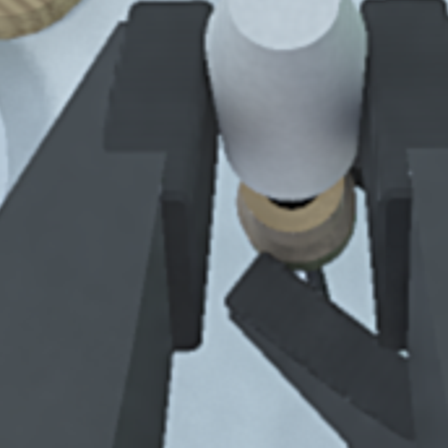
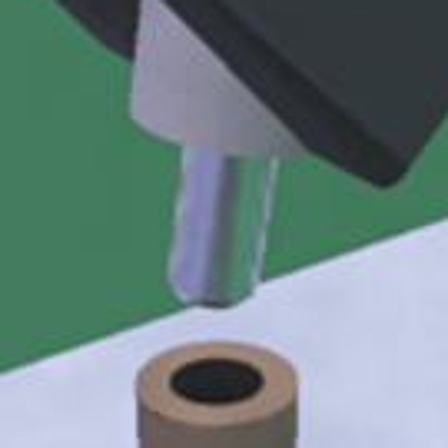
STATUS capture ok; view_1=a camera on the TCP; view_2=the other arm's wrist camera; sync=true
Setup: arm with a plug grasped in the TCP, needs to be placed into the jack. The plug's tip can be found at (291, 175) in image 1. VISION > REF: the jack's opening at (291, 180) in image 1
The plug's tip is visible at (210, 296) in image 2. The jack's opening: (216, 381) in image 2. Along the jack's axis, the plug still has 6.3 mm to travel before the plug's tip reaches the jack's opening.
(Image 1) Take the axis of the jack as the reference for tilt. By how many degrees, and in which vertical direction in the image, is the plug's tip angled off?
9° down
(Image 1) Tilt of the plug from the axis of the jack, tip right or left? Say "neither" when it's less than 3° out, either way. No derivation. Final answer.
neither
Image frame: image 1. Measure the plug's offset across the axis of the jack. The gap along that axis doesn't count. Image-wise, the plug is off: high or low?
Low
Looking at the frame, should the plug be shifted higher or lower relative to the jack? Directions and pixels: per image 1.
Higher
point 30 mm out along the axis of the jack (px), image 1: (277, 116)
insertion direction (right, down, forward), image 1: [0.08, 0.25, 0.96]
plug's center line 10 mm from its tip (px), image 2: (232, 137)
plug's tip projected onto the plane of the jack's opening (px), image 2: (211, 386)
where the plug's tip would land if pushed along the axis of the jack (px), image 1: (294, 186)
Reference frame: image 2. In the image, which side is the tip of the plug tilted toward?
Left
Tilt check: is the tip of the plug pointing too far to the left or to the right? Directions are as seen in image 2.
left
